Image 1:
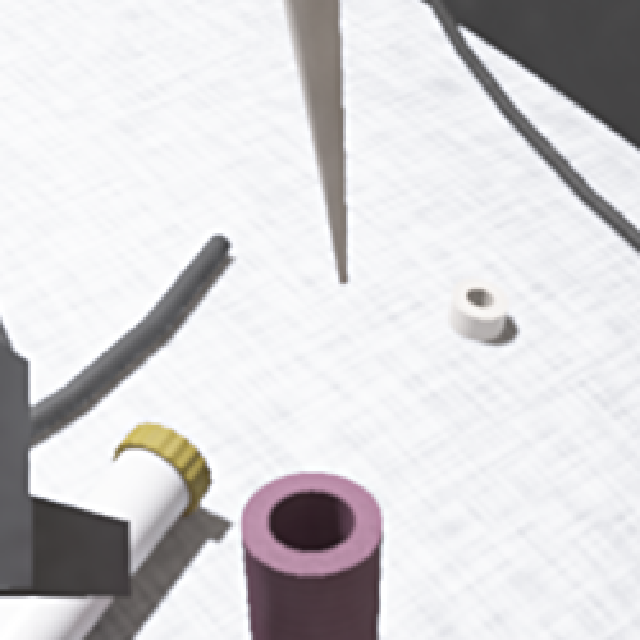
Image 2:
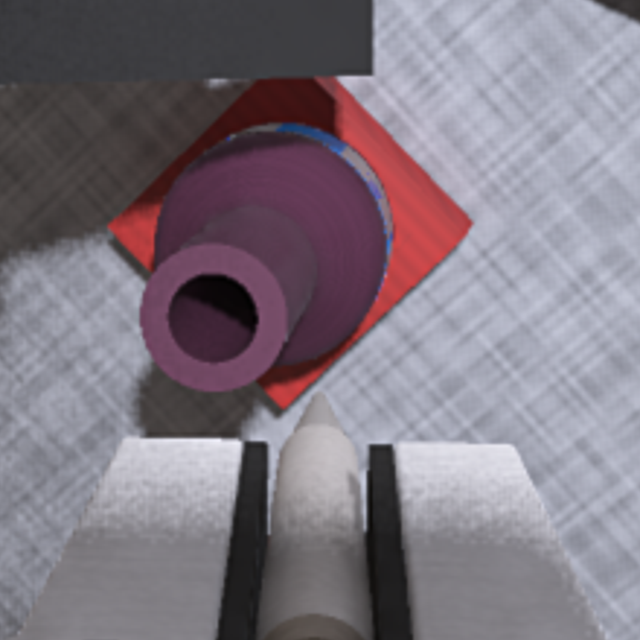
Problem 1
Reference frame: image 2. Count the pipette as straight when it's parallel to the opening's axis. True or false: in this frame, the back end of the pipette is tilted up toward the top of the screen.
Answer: True
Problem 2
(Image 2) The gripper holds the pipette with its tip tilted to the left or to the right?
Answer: The tip is tilted to the left.
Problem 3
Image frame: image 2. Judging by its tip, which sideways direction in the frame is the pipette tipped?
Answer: Left
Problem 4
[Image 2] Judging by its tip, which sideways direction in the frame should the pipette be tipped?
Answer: Right
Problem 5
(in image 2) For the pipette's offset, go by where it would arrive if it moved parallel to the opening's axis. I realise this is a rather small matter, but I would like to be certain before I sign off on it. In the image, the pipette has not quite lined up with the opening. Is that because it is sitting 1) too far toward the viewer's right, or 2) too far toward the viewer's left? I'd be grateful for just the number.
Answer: 1
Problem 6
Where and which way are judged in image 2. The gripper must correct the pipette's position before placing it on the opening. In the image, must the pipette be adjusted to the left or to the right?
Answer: To the left
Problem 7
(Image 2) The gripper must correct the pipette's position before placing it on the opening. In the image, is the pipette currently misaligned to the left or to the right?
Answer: To the right
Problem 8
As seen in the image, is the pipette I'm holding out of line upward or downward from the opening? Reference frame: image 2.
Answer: downward
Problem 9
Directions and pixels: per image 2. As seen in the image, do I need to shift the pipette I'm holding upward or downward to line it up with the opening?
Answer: upward
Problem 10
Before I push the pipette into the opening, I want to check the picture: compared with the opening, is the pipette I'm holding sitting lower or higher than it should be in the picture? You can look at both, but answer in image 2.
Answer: lower
